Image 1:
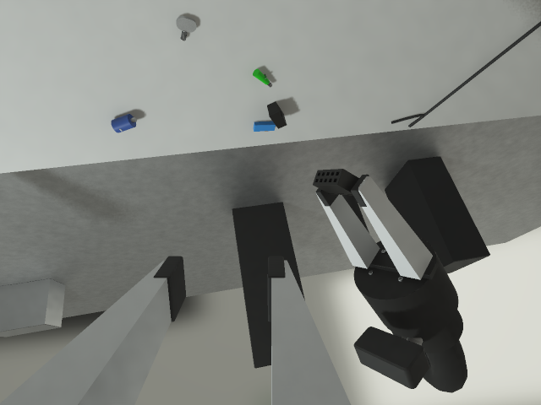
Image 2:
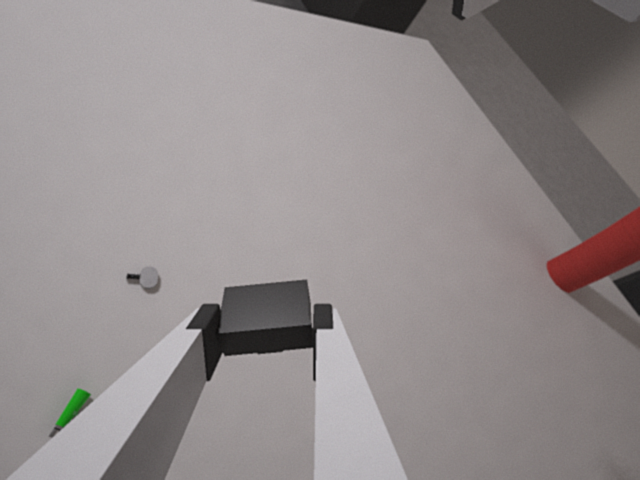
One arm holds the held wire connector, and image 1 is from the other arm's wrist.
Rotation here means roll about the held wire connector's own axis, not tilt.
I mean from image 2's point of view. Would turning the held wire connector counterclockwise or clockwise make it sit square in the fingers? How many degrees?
Clockwise, 5°
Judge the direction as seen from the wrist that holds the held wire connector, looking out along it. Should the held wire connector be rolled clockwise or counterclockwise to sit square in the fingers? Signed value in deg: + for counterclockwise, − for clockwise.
-5
